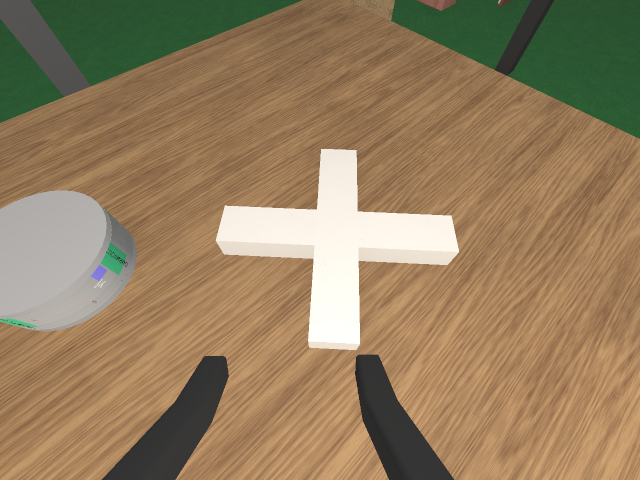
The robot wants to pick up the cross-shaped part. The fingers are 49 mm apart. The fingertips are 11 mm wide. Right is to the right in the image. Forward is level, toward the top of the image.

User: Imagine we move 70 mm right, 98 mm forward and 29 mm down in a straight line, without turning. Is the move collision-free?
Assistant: Yes
